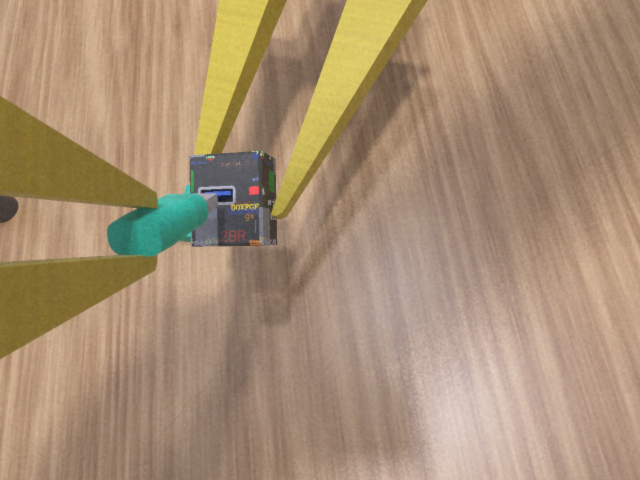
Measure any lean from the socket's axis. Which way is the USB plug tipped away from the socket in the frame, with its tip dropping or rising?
rising
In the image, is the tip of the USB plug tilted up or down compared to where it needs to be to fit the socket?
up
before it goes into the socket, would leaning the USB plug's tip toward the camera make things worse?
no
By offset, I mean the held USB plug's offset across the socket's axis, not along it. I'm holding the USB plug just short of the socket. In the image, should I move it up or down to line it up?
up
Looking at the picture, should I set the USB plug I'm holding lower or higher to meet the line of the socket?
higher
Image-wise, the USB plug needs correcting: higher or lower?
Higher
